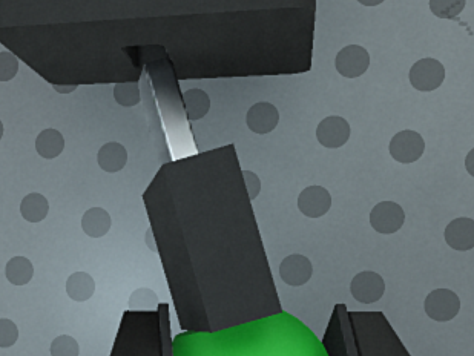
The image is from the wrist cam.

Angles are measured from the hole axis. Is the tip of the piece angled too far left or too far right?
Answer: Too far left
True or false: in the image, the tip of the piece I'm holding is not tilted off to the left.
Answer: False
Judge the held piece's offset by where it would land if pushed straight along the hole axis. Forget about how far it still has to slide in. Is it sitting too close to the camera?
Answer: No
